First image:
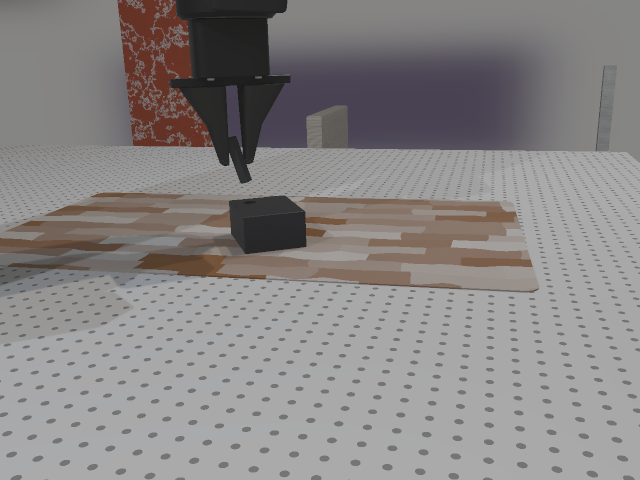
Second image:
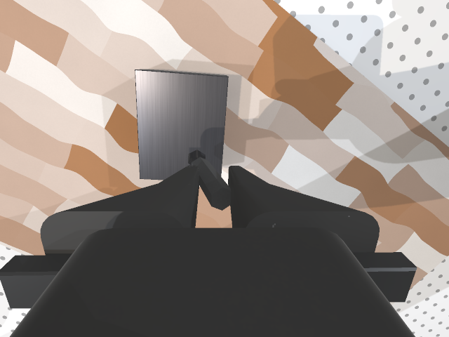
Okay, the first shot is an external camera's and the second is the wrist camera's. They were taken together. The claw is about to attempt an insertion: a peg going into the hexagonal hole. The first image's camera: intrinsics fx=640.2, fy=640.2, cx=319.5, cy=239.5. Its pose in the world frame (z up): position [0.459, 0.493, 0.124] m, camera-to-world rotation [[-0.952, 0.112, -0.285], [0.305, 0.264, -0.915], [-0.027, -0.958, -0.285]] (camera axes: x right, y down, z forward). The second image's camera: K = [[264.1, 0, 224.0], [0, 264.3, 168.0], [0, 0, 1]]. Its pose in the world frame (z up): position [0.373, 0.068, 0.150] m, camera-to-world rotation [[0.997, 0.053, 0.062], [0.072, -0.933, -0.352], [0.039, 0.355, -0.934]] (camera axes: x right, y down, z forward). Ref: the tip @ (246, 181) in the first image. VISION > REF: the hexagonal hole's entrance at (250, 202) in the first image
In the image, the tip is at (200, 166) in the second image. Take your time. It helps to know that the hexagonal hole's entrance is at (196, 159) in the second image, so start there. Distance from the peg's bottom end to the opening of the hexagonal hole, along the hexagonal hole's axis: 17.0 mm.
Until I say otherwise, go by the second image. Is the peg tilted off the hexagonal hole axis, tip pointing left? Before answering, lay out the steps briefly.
Tip at (200, 166)
30 mm back along its center line: (218, 193)
If it were straight, that would be at (196, 194)
The difference has a component of 22.2 px right
At about 2.64 px/mm, that's 22.2 / 2.64 = 8.4 mm
Its back end leans asin(8.4 / 30) = 16° that way, so its tip points left
So: Yes
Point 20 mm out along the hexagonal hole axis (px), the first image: (248, 176)
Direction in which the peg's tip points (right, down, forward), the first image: [0.29, 0.89, 0.36]
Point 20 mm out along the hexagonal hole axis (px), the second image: (194, 172)
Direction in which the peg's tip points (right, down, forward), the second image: [-0.32, -0.35, 0.88]
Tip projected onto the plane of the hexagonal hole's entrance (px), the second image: (201, 155)
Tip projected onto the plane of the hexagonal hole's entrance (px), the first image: (247, 203)
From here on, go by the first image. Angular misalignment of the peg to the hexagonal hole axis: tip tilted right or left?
Right
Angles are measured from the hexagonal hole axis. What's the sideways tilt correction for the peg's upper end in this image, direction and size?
Right, 16°
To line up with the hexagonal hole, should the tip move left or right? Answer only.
Right
